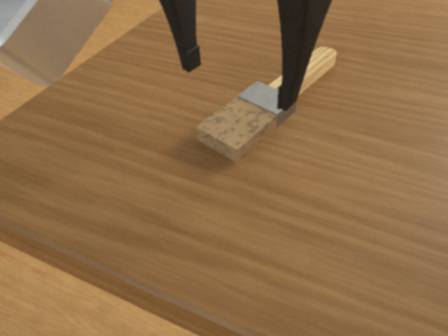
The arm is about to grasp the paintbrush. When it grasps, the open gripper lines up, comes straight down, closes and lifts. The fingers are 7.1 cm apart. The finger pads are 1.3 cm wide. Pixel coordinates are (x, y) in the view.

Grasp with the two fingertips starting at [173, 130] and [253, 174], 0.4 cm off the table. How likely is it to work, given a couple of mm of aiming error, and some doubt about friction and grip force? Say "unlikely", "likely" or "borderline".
borderline
